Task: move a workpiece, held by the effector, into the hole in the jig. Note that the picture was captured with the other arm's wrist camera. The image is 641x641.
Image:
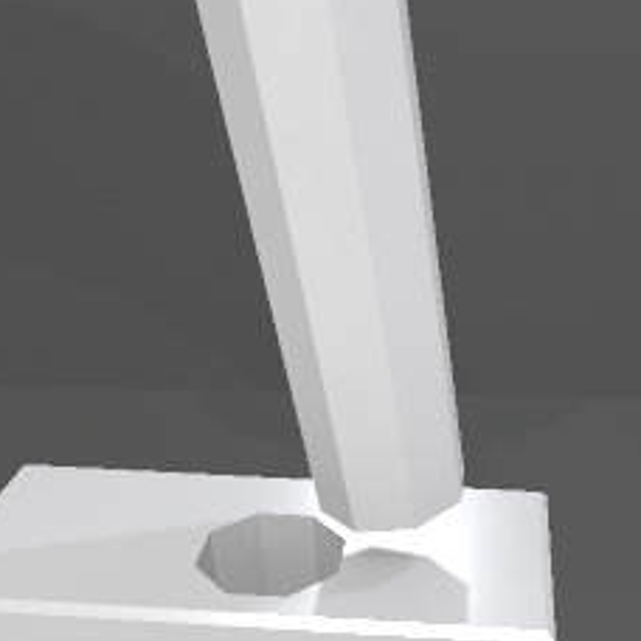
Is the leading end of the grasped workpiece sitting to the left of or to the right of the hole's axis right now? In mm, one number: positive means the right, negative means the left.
+19.6
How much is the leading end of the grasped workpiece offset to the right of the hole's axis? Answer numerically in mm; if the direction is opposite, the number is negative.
+19.6
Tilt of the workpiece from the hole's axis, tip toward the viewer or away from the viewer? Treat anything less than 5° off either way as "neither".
neither
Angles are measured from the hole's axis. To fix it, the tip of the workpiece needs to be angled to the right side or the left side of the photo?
It needs to be angled to the left side.
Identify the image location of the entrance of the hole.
[271, 552]
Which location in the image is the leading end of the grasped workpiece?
[393, 489]
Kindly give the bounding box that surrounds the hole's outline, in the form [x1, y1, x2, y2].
[197, 513, 344, 596]
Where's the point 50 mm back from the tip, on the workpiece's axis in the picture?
[332, 156]
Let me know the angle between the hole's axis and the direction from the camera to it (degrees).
55°
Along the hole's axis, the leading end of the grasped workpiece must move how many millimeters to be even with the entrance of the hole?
9.4 mm
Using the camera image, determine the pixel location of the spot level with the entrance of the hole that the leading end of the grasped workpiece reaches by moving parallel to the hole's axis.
[393, 538]
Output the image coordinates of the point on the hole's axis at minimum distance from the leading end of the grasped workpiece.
[266, 502]
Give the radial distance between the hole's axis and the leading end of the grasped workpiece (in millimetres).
19.7 mm
